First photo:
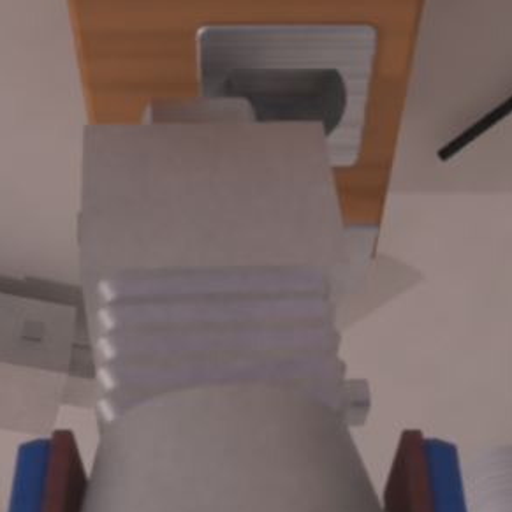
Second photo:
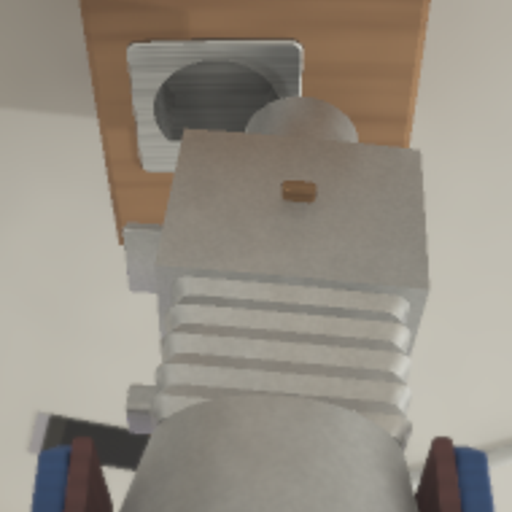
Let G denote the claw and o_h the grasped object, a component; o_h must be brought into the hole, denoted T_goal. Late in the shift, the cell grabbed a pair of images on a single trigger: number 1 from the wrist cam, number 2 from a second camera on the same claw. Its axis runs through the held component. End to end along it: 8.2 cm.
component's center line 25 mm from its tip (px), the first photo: [208, 243]
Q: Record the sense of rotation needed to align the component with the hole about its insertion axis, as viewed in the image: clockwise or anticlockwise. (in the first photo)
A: anticlockwise
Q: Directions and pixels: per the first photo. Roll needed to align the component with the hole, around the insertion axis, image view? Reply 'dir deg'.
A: ccw 3
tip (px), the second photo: [301, 139]
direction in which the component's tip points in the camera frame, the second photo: [0.08, -0.83, 0.55]
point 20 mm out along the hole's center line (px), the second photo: [211, 196]
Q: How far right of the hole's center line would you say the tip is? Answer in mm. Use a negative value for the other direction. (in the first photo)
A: -13.3
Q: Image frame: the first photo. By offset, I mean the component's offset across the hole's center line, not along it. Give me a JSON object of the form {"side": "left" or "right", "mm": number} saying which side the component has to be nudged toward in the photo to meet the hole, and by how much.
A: {"side": "right", "mm": 13.3}
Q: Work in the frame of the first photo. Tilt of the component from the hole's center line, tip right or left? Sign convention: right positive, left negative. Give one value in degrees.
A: -4
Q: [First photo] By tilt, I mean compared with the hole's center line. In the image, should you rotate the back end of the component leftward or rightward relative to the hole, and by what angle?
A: Leftward, 4°
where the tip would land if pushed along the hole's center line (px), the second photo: [300, 115]
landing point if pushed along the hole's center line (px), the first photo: [199, 98]
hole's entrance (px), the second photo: [216, 111]
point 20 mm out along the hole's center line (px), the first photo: [287, 191]
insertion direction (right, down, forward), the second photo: [0.00, -0.84, 0.55]
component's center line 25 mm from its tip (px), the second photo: [292, 254]
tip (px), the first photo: [198, 124]
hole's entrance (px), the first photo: [283, 103]
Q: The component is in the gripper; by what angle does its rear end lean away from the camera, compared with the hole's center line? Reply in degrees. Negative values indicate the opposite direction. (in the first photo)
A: 1
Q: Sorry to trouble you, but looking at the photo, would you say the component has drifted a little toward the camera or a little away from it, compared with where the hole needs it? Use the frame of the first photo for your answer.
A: toward
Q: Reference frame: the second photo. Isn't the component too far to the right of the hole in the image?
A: Yes
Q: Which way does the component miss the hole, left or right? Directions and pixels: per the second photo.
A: right
